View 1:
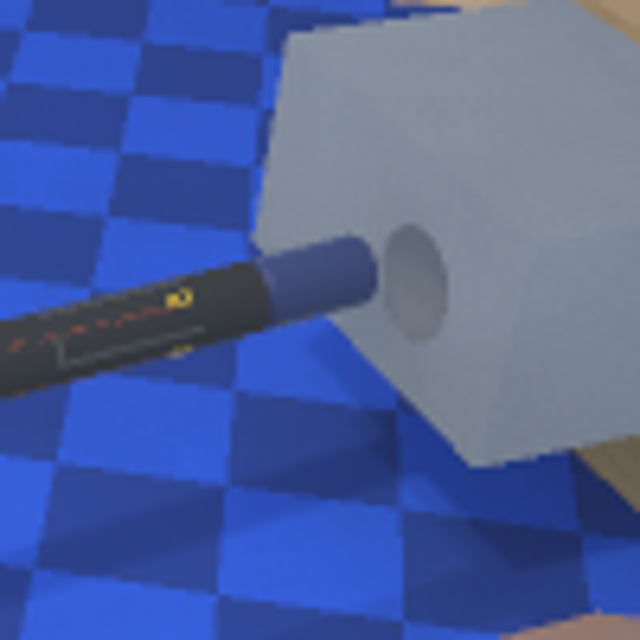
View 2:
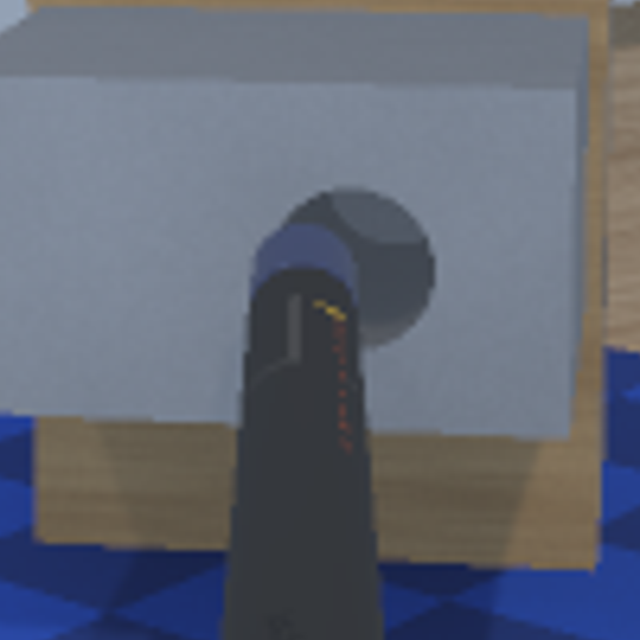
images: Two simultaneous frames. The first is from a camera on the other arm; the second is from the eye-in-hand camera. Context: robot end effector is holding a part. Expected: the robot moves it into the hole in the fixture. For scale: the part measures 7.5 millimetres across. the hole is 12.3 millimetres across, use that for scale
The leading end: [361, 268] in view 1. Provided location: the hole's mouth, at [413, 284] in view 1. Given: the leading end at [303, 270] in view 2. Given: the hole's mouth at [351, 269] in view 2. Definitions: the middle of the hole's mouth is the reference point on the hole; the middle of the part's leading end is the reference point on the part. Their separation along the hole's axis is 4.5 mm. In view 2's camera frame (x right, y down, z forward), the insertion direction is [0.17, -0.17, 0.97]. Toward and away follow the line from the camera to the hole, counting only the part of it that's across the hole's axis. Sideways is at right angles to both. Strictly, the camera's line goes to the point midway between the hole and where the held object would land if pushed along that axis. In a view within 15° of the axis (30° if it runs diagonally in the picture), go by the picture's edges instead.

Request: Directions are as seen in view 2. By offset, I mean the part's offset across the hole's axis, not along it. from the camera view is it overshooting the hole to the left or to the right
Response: to the left
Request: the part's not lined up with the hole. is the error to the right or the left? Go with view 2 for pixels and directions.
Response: to the left
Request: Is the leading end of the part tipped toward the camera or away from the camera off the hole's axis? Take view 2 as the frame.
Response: away
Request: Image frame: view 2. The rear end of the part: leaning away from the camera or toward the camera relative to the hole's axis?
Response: toward
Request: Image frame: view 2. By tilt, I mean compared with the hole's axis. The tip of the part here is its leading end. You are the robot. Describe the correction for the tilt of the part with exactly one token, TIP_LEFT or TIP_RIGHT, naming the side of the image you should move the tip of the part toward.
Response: TIP_RIGHT
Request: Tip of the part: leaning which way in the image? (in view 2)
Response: Left
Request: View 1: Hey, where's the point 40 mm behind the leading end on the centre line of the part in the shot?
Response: [27, 354]
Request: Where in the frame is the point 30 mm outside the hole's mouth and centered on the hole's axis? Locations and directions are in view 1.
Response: [150, 330]
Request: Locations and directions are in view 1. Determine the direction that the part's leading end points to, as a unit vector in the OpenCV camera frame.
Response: [0.90, -0.26, 0.36]
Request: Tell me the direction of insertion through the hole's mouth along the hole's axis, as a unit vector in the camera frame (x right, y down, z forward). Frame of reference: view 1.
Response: [0.95, -0.19, 0.26]
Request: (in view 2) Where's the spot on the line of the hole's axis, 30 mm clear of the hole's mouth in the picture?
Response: [298, 383]
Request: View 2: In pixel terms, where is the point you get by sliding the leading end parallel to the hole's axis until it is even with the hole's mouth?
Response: [311, 256]
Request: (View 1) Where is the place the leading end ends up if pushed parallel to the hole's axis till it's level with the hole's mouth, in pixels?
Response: [399, 261]
